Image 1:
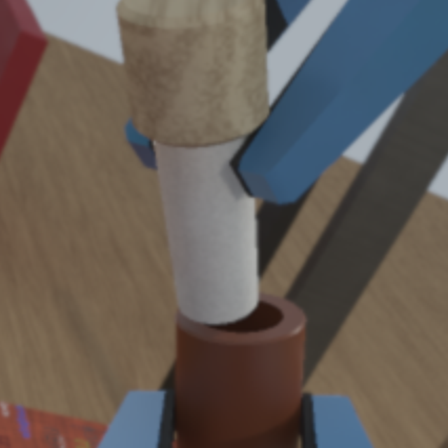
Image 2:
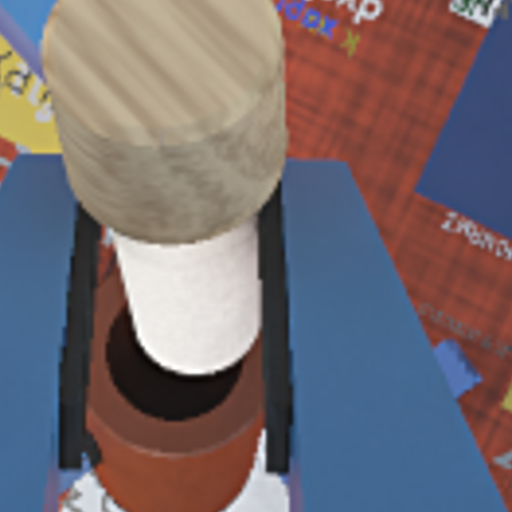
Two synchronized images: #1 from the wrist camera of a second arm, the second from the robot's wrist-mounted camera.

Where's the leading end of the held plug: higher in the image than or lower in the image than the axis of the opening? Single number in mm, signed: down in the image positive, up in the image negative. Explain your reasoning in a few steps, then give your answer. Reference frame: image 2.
Tip at (197,314), opening at (175,350)
Gap along the axis ≈ 2.8 mm
Pushed straight in, it lands at (197,321)
Its miss has a component of 29.4 px up in the image
Scale that way ≈ 10.31 px/mm
Offset = 29.4 / 10.31 = 2.9 mm
So: -2.9
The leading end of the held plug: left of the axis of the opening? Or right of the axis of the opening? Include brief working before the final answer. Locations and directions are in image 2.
Tip at (197,314), opening at (175,350)
Gap along the axis ≈ 2.8 mm
Pushed straight in, it lands at (197,321)
Its miss has a component of 22.2 px right
Scale that way ≈ 10.31 px/mm
Offset = 22.2 / 10.31 = 2.2 mm
So: right
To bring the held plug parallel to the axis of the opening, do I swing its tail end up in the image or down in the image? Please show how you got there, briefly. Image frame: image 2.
Tip at (197,314)
30 mm back along its center line: (175,150)
If it were straight, that would be at (203,225)
The difference has a component of 77.8 px up in the image
At about 11.78 px/mm, that's 77.8 / 11.78 = 6.6 mm
Its tail end leans asin(6.6 / 30) = 13° that way, so its tip points down in the image
So: down
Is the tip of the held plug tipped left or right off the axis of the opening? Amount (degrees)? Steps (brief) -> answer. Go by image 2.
Tip at (197,314)
30 mm back along its center line: (175,150)
If it were straight, that would be at (203,225)
The difference has a component of 27.1 px left
At about 12.18 px/mm, that's 27.1 / 12.18 = 2.2 mm
Its tail end leans asin(2.2 / 30) = 4° that way, so its tip points right
So: right, 4°
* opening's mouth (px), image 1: (240,314)
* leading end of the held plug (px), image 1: (217,299)
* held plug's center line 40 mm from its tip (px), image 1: (194,45)
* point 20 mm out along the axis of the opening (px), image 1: (243,189)
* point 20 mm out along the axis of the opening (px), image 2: (175,299)
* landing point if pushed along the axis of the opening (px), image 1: (217,316)
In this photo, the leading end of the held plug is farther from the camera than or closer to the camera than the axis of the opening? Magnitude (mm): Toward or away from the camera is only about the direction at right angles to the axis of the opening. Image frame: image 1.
closer, 0.8 mm
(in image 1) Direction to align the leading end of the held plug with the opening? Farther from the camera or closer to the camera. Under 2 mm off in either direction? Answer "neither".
neither
